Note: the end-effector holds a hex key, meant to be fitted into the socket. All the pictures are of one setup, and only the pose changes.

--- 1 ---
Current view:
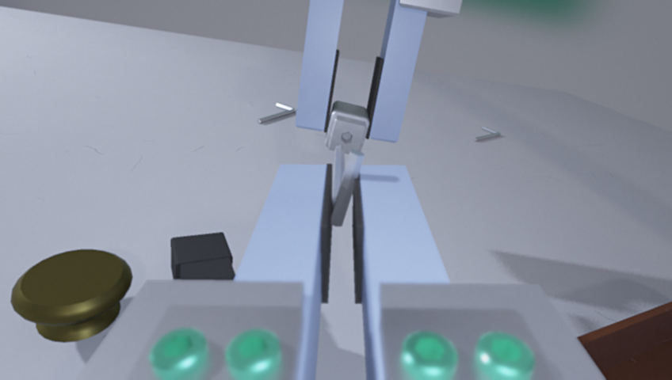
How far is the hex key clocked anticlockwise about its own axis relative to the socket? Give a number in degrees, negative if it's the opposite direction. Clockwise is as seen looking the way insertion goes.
-2
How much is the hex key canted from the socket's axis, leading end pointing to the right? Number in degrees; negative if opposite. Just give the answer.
0
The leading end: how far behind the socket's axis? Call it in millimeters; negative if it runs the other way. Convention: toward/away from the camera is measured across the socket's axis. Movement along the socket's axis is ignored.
1.8
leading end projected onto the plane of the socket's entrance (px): (340, 142)

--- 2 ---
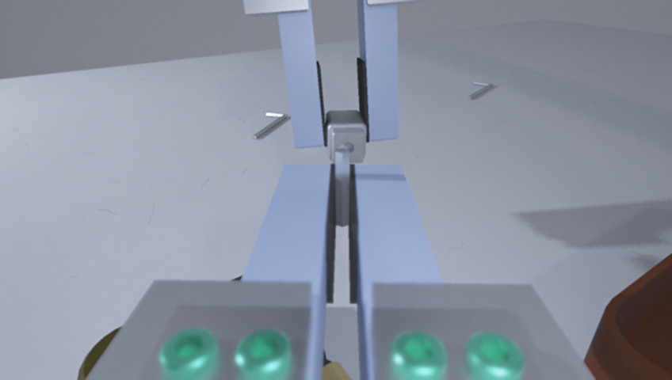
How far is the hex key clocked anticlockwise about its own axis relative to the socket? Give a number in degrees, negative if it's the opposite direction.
0
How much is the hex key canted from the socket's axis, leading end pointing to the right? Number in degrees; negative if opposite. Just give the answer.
5
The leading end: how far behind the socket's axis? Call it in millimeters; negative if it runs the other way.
-2.9
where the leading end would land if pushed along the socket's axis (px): (341, 143)
